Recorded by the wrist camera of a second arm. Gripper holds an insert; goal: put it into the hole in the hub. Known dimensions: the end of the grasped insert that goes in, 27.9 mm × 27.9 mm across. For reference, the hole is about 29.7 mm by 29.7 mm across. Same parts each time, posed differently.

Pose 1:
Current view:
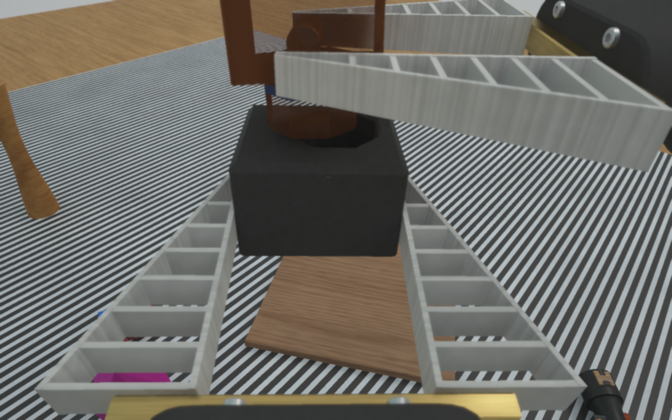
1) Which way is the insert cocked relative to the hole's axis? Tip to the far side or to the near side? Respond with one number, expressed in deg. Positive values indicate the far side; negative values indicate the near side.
-5
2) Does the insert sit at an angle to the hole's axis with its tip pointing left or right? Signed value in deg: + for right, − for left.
+3
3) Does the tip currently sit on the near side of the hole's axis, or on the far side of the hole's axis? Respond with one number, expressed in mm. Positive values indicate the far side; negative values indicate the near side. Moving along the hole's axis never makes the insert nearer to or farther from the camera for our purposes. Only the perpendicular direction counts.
-4.2
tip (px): x=313, y=123
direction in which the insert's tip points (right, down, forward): [0.02, 0.86, 0.51]

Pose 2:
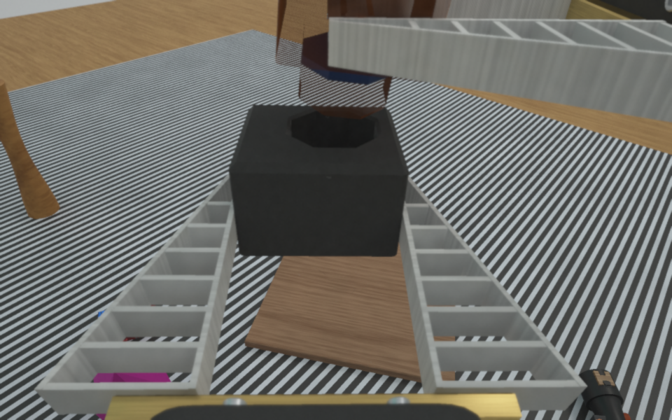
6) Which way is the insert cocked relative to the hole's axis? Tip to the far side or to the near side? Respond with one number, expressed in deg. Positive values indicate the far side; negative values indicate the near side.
+8
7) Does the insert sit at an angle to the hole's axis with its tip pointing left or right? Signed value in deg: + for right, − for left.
-6
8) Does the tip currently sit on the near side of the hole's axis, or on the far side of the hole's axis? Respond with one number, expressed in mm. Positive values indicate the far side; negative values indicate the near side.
0.0
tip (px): x=341, y=95
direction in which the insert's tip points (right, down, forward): [-0.13, 0.72, 0.68]

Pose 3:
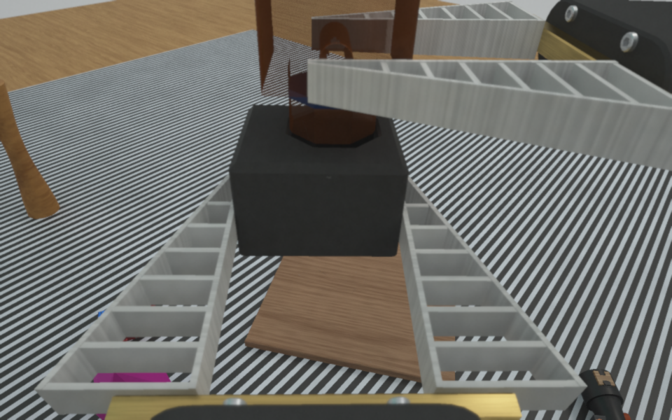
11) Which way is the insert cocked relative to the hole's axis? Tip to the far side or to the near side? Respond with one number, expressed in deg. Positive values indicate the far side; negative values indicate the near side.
0
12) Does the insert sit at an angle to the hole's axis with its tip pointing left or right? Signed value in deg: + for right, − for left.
0
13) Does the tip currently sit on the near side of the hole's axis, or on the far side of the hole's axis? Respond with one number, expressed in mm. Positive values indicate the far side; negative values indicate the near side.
-0.5
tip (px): x=332, y=126
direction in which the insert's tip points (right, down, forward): [-0.03, 0.81, 0.58]

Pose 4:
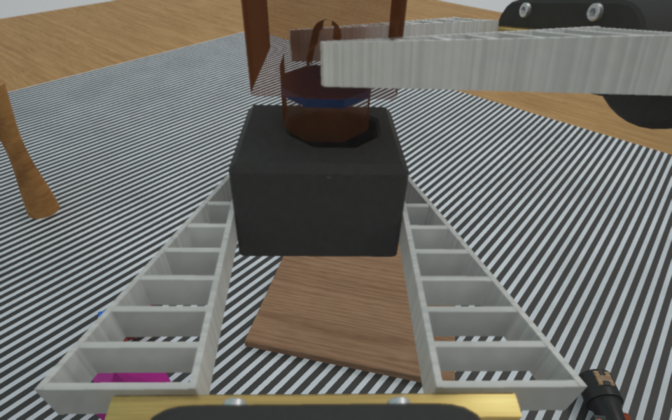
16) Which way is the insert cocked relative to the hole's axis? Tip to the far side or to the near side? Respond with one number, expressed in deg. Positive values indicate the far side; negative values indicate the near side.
+2
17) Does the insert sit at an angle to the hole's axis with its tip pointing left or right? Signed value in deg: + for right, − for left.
+1
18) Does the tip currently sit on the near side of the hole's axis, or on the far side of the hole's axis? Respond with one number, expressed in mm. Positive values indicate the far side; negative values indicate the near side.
+0.6
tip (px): x=326, y=122
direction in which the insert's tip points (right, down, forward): [-0.02, 0.79, 0.61]

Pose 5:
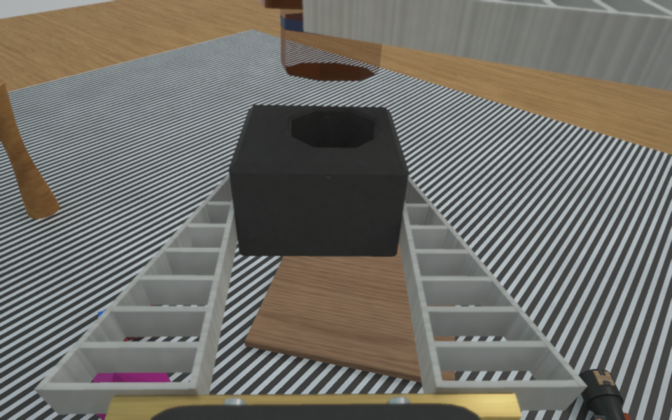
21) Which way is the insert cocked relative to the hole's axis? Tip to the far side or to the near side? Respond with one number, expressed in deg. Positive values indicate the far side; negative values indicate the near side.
-7
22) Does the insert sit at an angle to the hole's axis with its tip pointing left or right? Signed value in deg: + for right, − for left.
-1
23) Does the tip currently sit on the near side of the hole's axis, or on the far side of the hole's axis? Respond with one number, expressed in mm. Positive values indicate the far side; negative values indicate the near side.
-5.9
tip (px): x=329, y=71
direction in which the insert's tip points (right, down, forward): [-0.05, 0.88, 0.48]

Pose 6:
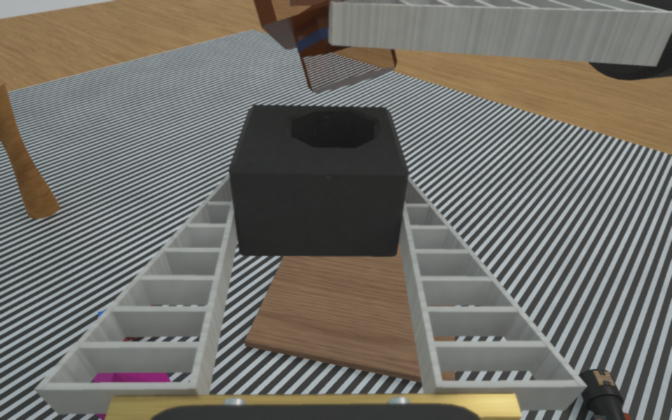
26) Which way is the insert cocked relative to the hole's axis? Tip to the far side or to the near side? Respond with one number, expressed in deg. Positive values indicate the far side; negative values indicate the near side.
-24
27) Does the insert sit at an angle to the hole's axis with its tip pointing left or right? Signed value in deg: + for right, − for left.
+18
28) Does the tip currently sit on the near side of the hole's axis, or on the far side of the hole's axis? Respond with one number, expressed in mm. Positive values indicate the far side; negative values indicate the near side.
-1.6
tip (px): x=353, y=80
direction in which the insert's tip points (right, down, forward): [0.27, 0.95, 0.18]

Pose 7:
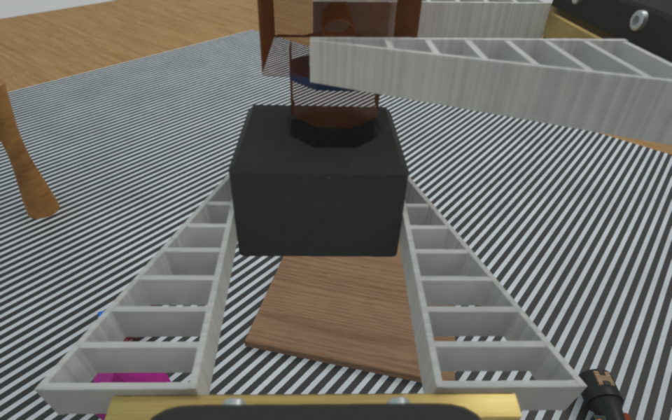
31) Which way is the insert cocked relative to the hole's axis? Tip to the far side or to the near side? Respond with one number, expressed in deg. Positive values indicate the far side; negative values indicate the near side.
0
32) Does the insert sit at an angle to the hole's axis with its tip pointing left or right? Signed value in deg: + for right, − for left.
0
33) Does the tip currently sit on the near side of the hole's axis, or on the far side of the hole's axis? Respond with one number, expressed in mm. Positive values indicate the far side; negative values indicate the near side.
0.0
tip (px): x=334, y=110
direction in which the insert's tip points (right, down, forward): [-0.03, 0.81, 0.58]
